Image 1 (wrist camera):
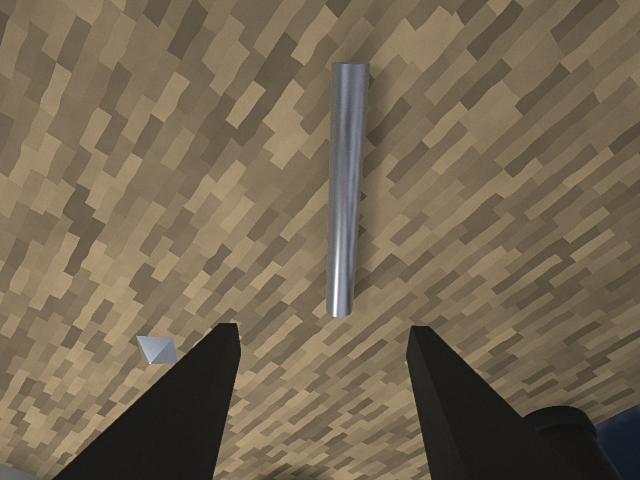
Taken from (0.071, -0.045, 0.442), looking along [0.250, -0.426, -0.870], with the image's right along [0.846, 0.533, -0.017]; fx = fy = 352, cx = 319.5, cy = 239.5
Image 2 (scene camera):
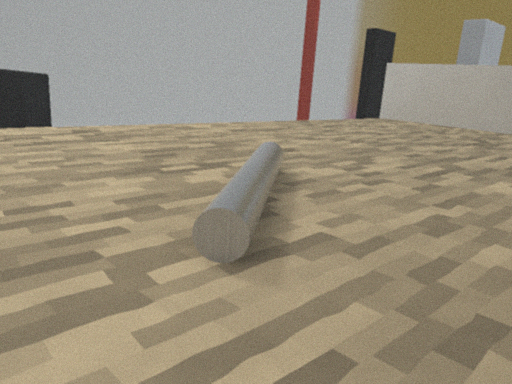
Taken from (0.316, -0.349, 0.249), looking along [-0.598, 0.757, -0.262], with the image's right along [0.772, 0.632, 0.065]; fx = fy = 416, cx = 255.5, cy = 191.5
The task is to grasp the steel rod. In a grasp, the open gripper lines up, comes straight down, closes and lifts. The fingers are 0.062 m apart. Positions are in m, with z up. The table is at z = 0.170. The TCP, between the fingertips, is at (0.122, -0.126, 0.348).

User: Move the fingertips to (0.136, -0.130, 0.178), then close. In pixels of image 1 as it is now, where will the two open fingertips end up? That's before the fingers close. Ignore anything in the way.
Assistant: (298, 191) and (376, 192)

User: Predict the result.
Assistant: It's held firmly, and lifts cleanly.

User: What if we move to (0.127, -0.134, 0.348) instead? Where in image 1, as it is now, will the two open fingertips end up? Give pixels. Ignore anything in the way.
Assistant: (242, 355) and (405, 357)

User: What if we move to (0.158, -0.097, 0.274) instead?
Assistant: (352, 231) and (467, 233)

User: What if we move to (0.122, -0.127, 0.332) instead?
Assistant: (247, 309) and (399, 312)

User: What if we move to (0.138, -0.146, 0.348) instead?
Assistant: (253, 383) and (407, 386)

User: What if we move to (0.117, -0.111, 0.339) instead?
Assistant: (250, 290) and (419, 292)

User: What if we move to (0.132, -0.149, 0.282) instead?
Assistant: (262, 284) and (372, 285)

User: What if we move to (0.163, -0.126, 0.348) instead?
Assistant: (333, 379) and (490, 382)

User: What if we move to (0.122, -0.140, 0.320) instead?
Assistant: (238, 312) and (376, 314)
